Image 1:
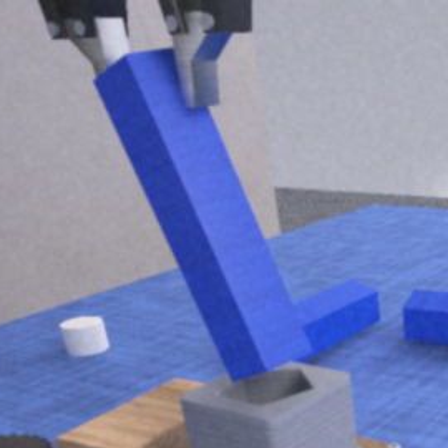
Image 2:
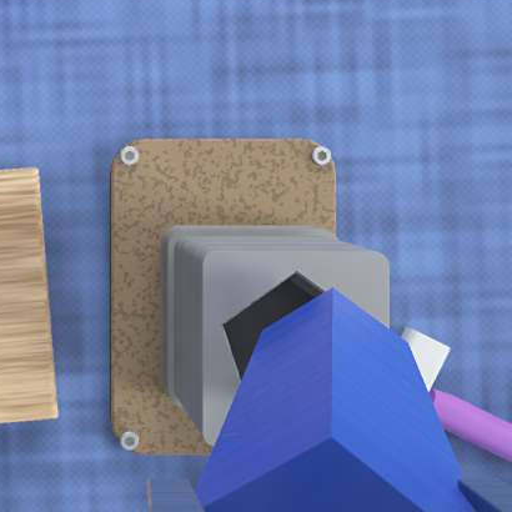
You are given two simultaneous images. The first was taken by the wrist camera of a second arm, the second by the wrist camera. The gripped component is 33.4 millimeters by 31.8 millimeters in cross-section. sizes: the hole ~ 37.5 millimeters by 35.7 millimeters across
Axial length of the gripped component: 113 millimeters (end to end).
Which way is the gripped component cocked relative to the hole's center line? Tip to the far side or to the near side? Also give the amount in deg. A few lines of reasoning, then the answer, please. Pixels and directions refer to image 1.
If it were straight, the gripped component would be seen about 70° from end-on
It's seen about 87° from end-on
Its rear end leans 87 - 70 = 17° to the far side, so its tip points to the near side
Answer: near side, 17°

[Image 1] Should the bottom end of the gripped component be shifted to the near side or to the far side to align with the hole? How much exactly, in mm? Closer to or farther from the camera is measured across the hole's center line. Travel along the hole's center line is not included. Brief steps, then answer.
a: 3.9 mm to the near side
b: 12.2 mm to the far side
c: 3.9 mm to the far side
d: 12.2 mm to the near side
Image 1: tip at [274, 365], hole at [266, 385]
Image 2: tip at [332, 358], hole at [296, 349]
Let g be the gap along the axis, d the offset away from image 1's camera, and s the offset to the right in image 1
s ≈ 4.2 mm
In image 1 it looks 7.2 mm out along the axis: 0.93 g + 0.37 d = 7.2
In image 2 it looks 7.9 mm out along the axis: 0.41 g - 0.9 d + 0.15 s = 7.9
Solving: g = 9.3 mm, d = -3.9 mm
Answer: c

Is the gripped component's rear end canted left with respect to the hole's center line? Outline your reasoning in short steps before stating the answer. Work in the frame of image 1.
Tip at [274, 365]
50 mm back along its center line: [219, 241]
If it were straight, that would be at [254, 235]
The difference has a component of 36.5 px left
At about 2.81 px/mm, that's 36.5 / 2.81 = 13.0 mm
Its rear end leans asin(13.0 / 50) = 15° that way, so its tip points right
Answer: yes

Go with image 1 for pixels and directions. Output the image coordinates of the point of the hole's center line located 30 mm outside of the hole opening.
[255, 312]

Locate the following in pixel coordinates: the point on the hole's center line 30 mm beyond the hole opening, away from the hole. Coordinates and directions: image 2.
[345, 385]

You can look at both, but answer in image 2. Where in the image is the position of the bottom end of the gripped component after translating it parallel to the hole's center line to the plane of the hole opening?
[318, 348]

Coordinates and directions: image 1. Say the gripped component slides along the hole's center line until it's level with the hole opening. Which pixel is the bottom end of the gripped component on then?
[278, 387]

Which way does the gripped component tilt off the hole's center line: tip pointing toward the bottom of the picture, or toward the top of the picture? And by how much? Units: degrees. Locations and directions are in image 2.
down, 1°
